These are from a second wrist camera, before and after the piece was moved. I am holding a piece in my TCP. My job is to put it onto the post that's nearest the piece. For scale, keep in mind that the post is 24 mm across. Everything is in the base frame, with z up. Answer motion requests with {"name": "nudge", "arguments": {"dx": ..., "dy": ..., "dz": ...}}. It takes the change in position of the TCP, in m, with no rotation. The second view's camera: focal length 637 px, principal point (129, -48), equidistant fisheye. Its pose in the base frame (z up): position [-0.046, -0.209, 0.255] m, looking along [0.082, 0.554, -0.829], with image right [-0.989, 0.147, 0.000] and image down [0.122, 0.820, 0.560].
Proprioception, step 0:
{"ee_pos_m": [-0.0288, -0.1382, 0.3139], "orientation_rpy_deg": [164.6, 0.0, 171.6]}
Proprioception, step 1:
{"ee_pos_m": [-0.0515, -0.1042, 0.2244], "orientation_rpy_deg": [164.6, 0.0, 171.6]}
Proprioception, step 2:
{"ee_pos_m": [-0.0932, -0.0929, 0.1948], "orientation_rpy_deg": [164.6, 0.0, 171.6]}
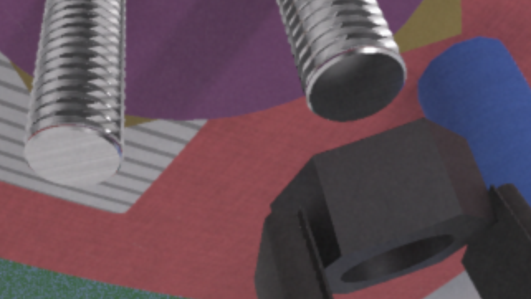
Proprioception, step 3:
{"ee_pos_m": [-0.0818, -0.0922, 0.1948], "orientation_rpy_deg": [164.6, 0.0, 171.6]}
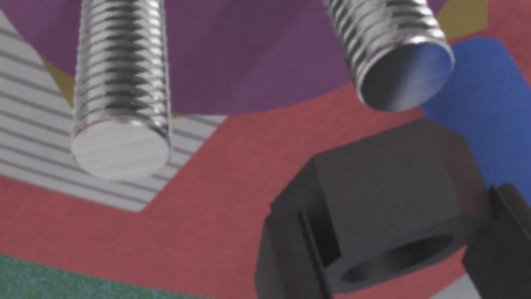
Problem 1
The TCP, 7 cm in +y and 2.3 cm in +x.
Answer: {"name": "nudge", "arguments": {"dx": 0.0230, "dy": 0.0700, "dz": 0.0000}}
